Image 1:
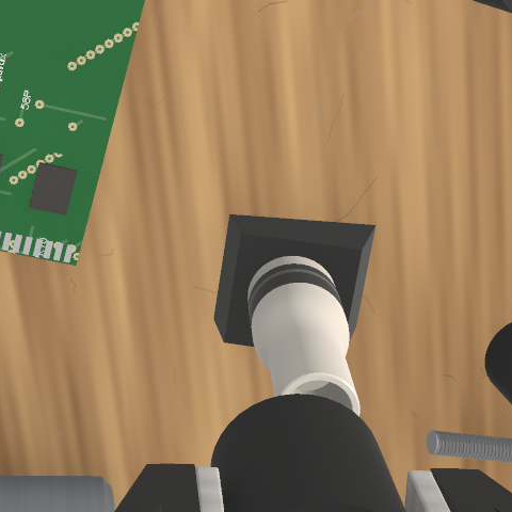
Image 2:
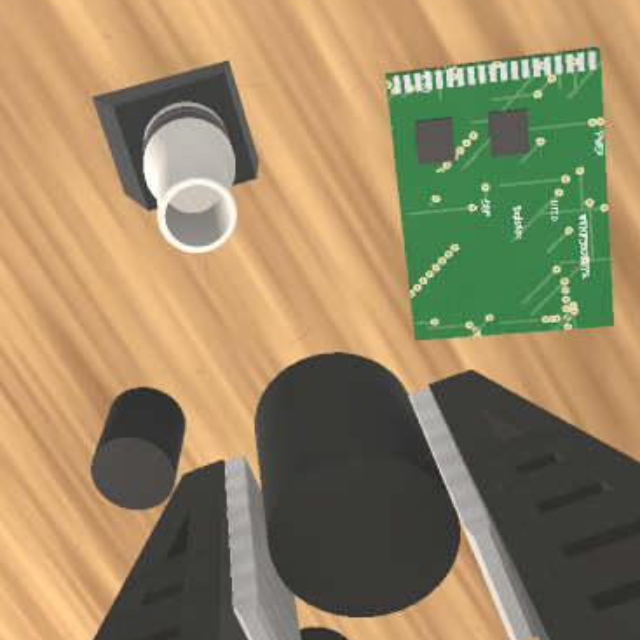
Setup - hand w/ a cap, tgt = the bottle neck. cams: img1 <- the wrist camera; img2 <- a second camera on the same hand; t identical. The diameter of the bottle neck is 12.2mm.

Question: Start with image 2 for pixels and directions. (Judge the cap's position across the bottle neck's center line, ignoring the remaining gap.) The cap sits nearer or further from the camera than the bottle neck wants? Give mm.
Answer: Further, 14.0 mm.

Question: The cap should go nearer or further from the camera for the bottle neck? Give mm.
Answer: Nearer, 14.0 mm.

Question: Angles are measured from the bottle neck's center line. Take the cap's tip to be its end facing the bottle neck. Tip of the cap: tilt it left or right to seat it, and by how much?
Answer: Left by 3°

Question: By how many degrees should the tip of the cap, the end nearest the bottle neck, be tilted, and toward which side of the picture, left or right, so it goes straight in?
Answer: 3° to the left

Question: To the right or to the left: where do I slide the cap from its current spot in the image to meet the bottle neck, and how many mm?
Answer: To the left, 10.2 mm

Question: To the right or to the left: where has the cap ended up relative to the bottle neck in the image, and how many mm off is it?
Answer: To the right, 10.2 mm

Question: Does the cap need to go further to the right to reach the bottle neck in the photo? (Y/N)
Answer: N
